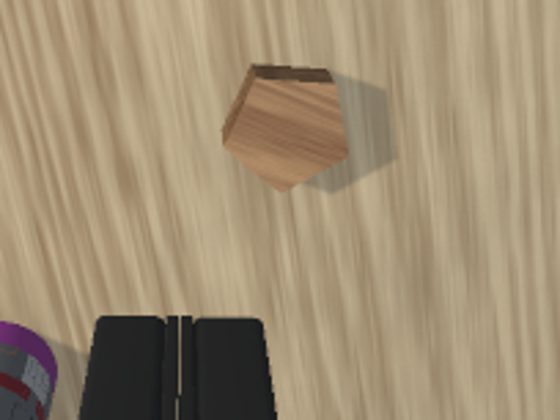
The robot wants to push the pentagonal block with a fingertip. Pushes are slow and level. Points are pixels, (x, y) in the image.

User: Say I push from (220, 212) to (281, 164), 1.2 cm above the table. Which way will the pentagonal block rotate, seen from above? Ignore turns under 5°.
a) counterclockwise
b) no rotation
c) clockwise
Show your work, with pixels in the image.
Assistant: In the image, it goes mostly right.
The center of mass is at (286, 124).
The push's line passes below the center of mass.
Pushing right, below the center of mass, turns it counterclockwise.
Answer: a
